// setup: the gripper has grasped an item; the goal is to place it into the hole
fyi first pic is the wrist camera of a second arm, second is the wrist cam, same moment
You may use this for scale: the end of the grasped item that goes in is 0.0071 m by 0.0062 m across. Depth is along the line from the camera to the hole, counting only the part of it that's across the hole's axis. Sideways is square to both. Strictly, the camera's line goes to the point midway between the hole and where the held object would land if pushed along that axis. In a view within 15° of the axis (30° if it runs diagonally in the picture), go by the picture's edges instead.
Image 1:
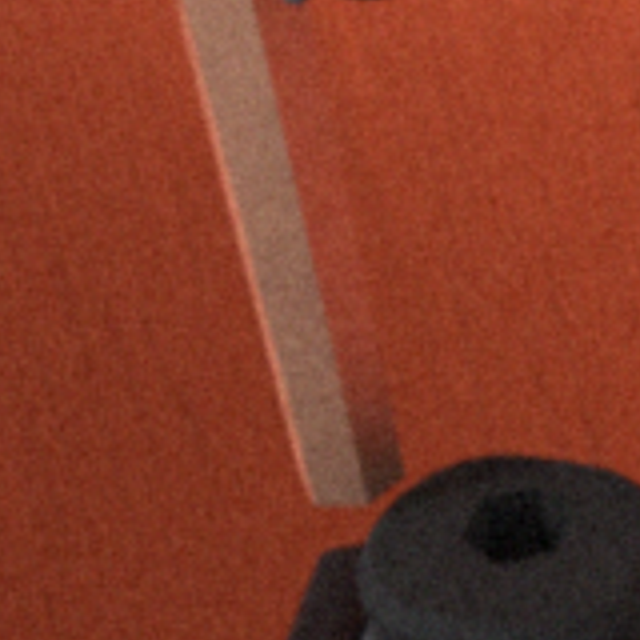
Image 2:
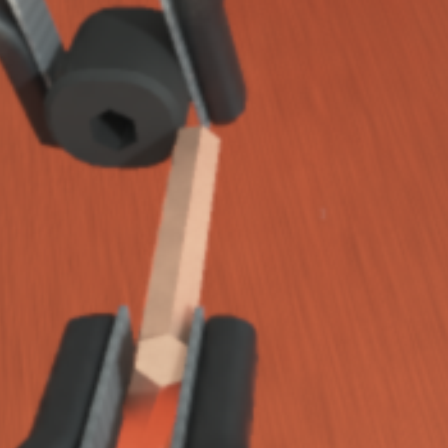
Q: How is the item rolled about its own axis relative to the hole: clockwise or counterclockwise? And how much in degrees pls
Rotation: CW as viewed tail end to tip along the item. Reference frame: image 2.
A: 18 degrees clockwise
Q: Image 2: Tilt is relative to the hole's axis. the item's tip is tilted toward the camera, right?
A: yes
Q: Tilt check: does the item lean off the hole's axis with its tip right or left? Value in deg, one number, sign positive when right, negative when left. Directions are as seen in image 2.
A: -2
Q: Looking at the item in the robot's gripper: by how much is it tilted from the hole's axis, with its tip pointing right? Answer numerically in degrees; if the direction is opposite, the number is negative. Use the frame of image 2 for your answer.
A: -2
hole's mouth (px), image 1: (518, 524)
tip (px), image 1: (354, 481)
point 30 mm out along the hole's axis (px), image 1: (444, 114)
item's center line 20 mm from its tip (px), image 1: (293, 220)
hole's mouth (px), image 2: (113, 130)
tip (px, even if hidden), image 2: (197, 141)
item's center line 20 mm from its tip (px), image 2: (181, 236)
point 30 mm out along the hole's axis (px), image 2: (65, 269)
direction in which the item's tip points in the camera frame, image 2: [-0.01, -0.71, 0.71]
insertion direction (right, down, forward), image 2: [0.00, -0.65, 0.76]
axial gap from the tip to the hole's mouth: 0.4 mm
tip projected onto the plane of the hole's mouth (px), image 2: (197, 140)
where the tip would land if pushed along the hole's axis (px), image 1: (356, 485)
